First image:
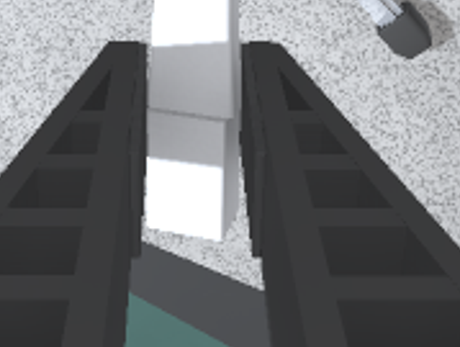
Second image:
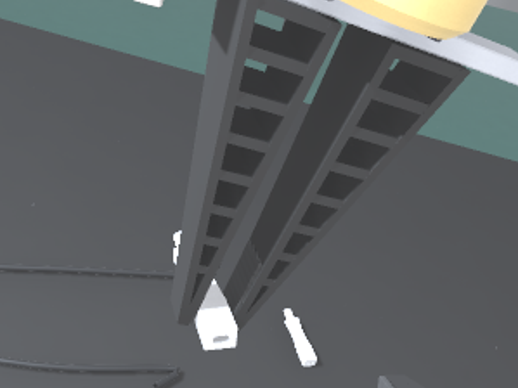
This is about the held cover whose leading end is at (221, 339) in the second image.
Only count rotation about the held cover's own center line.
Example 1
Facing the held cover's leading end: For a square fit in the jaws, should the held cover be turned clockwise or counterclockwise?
clockwise

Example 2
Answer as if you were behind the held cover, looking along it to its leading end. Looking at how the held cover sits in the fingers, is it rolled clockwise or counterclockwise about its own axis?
clockwise
